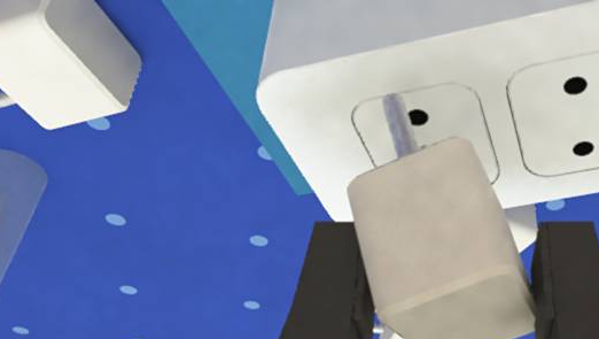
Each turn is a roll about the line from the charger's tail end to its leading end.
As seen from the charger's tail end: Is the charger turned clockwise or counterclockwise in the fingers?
Counterclockwise
